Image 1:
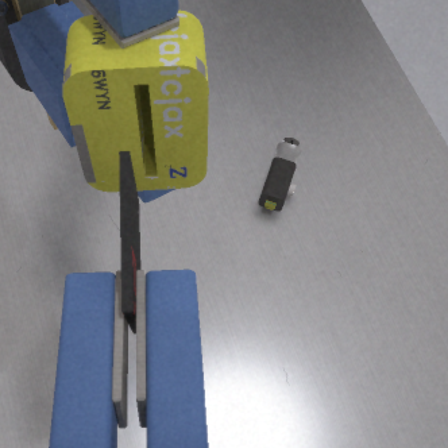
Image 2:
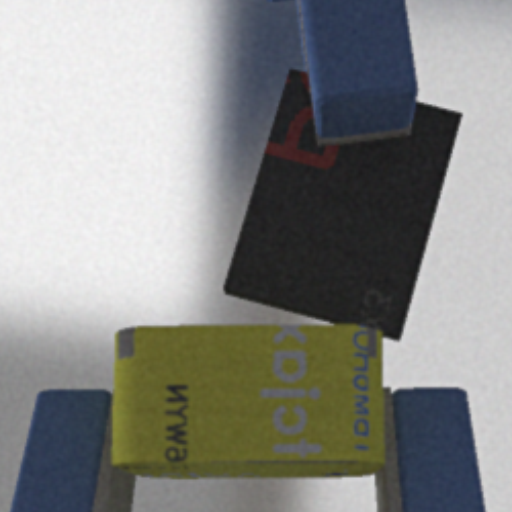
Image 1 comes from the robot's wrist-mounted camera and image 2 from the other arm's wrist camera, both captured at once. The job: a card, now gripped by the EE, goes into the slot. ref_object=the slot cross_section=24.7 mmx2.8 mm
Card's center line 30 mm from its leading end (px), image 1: (132, 314)
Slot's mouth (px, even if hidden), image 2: (250, 353)
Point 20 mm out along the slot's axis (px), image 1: (147, 212)

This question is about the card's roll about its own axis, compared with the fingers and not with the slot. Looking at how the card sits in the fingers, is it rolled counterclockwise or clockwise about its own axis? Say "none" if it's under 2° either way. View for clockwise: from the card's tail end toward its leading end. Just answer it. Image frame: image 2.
none
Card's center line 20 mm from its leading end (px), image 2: (352, 175)

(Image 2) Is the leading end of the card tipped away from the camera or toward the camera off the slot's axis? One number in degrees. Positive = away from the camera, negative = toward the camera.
1
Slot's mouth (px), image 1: (146, 135)

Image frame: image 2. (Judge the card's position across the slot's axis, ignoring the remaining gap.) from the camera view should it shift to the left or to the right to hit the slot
to the left

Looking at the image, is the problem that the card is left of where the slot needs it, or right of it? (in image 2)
It's right of it.

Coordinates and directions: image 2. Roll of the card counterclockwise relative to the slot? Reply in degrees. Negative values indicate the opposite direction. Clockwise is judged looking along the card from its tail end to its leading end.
-1
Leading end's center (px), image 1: (130, 178)
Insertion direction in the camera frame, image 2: [0.01, 0.99, -0.13]
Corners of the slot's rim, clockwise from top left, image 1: (133, 84), (148, 84), (157, 176), (145, 176)
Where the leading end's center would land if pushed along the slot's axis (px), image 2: (311, 345)

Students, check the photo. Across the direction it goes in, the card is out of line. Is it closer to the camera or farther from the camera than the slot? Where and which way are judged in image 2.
Closer

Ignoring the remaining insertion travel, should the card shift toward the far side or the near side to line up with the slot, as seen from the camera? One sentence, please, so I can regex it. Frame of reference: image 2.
It should shift toward the far side.

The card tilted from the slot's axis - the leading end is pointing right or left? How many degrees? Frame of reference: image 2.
Left, 16°

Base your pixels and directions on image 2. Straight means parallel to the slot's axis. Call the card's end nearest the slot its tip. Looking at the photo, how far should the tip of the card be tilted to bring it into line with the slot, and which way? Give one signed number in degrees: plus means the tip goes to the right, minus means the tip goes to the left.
16°
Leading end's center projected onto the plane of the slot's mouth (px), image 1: (130, 164)
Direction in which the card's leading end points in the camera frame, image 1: [-0.04, -0.98, 0.21]
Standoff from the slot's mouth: 4 mm
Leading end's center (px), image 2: (311, 316)

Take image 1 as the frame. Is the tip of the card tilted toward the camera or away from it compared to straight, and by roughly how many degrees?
Toward the camera, 16°

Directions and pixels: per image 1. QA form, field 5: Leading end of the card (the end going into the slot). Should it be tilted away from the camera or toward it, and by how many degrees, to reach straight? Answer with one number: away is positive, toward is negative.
16°
